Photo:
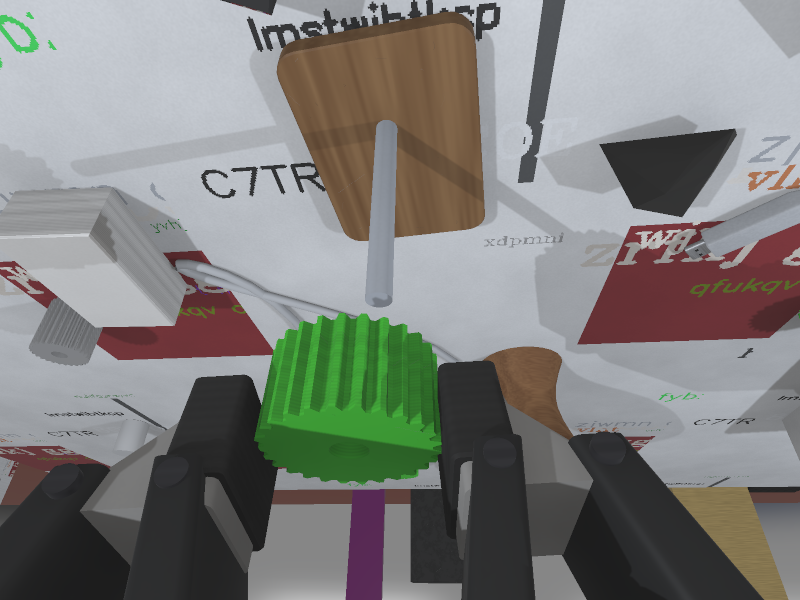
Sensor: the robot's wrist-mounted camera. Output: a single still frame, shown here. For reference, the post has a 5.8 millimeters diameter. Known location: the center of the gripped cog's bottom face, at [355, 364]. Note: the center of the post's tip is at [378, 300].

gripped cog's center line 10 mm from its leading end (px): [352, 409]

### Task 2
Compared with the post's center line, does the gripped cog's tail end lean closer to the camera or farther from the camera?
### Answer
closer

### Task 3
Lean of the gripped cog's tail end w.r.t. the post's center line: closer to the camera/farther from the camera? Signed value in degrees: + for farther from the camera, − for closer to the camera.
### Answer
-7.8
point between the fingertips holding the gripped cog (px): [352, 414]
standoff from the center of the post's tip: 13.1 mm
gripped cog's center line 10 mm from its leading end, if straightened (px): [352, 412]
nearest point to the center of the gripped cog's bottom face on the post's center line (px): [376, 356]

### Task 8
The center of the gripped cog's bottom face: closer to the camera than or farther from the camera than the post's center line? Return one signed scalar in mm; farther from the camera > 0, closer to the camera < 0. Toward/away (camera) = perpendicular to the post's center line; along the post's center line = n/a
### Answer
3.9

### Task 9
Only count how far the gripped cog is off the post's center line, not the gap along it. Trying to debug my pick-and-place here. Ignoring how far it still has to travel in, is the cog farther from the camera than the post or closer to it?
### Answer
Farther
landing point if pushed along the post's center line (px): [359, 308]
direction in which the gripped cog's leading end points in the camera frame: [0.00, -0.76, 0.65]
